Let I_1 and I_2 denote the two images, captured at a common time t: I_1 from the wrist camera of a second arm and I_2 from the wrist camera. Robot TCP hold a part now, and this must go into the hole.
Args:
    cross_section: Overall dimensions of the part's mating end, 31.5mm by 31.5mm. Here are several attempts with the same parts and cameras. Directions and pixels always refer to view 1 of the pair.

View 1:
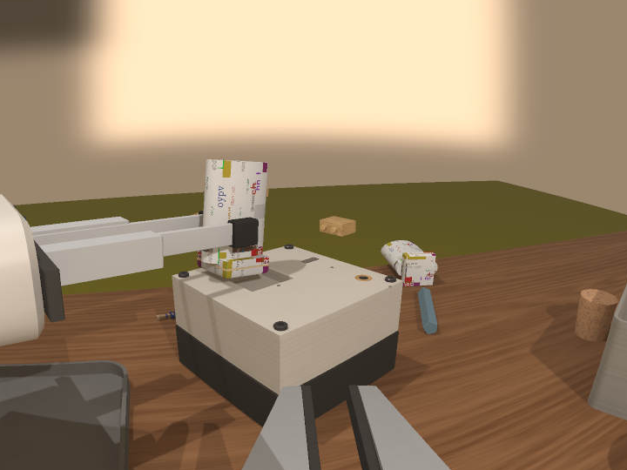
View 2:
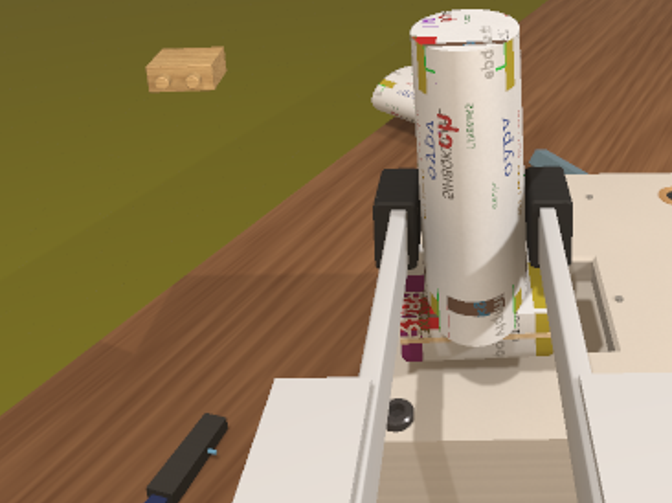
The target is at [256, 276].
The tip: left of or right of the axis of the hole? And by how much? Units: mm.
15 mm left
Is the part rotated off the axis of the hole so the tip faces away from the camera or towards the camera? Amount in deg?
5.6° towards
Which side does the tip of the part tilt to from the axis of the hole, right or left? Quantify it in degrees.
4.5° left
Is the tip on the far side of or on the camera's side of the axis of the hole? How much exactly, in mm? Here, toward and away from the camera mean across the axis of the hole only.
6 mm to the far side

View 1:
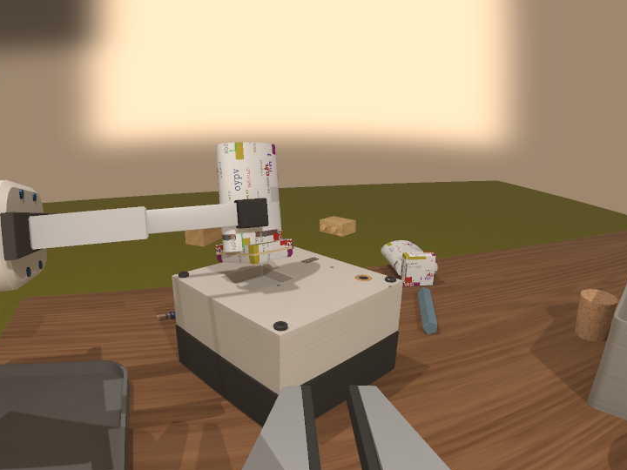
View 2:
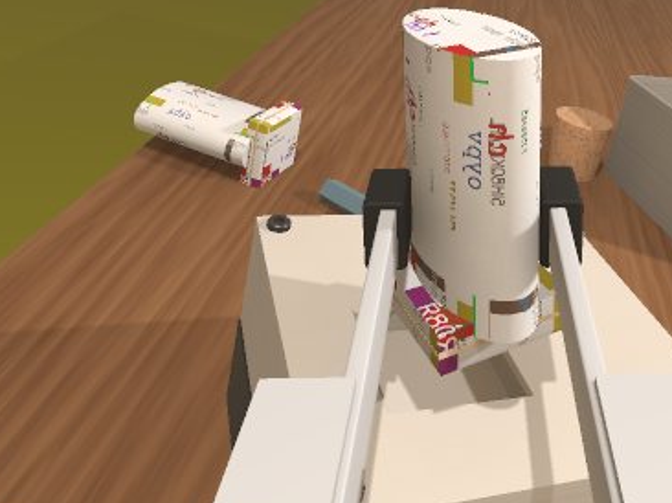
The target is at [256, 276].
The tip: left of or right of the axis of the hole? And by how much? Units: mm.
1 mm left
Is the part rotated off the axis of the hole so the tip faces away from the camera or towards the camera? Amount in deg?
11.7° towards
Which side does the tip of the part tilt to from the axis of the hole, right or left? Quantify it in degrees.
3.6° right
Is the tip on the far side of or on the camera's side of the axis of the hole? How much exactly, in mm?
6 mm to the camera's side

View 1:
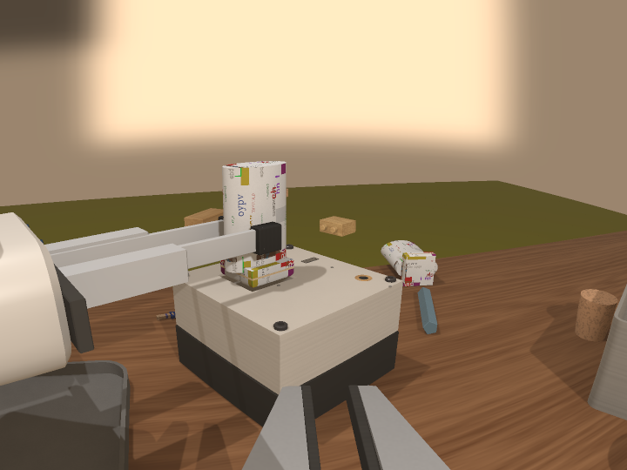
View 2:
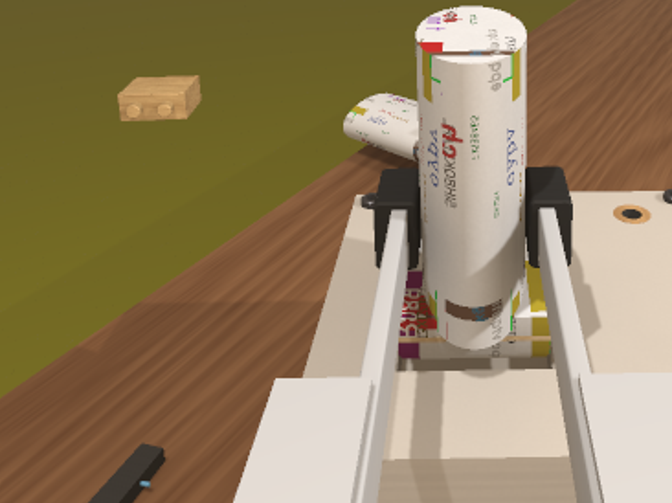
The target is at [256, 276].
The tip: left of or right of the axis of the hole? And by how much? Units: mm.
0 mm
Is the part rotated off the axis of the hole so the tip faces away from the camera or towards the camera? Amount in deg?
0.0°
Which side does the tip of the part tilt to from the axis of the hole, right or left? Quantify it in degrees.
0.0°
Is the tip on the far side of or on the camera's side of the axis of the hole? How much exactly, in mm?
0 mm
